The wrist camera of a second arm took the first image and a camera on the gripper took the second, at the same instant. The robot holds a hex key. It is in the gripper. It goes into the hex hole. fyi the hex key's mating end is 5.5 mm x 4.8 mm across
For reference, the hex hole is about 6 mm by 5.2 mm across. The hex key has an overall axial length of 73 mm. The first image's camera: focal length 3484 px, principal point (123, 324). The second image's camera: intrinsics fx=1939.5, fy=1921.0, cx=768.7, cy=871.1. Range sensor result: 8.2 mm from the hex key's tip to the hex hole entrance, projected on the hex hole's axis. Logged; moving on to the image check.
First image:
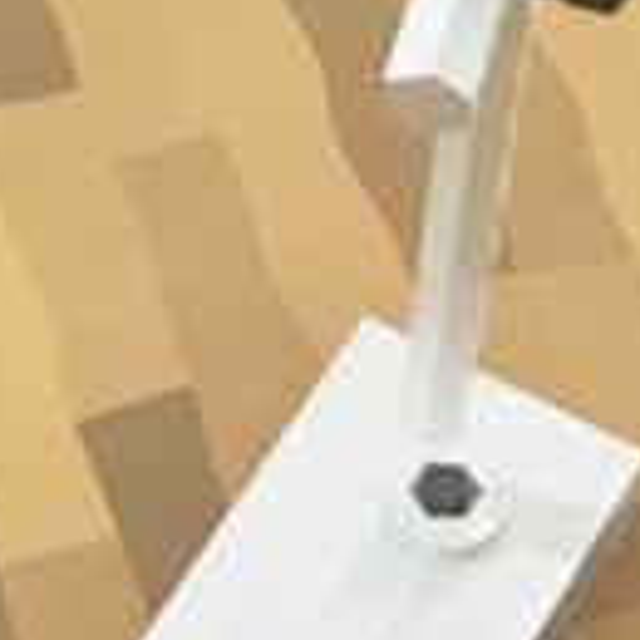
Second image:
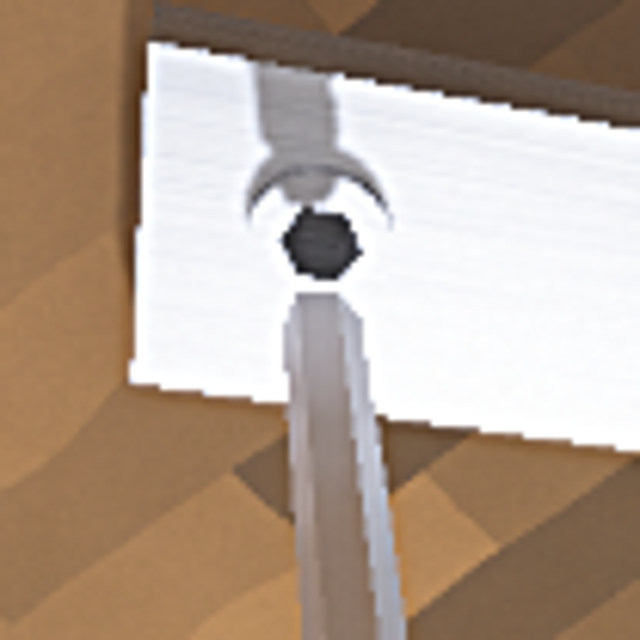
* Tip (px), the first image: (432, 421)
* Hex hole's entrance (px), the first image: (446, 490)
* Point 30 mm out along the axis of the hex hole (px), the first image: (484, 259)
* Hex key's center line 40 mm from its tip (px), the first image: (481, 97)
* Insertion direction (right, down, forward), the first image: [-0.01, 0.58, 0.82]
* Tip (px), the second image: (321, 320)
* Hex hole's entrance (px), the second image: (321, 245)
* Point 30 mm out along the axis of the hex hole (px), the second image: (328, 446)
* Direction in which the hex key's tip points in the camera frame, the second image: [-0.21, -0.64, 0.74]
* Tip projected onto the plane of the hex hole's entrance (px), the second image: (320, 271)
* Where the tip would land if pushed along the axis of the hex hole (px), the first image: (422, 479)

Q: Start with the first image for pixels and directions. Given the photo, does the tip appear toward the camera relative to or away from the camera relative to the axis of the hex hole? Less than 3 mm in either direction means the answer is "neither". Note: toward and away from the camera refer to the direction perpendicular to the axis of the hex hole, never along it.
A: neither

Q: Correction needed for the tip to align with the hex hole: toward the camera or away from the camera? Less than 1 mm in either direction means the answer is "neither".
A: neither

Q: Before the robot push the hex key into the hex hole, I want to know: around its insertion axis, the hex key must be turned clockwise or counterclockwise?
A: Clockwise

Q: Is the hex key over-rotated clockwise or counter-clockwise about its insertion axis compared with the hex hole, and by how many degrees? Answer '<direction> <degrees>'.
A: counter-clockwise 14

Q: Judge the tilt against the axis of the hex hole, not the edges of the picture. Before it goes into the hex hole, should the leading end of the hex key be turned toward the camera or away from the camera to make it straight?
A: toward

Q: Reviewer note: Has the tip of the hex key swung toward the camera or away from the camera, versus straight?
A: The tip has swung 2° away from the camera.

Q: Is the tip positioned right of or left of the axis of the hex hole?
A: Left

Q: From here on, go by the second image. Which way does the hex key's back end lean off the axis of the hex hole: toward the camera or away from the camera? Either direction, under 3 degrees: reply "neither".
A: neither
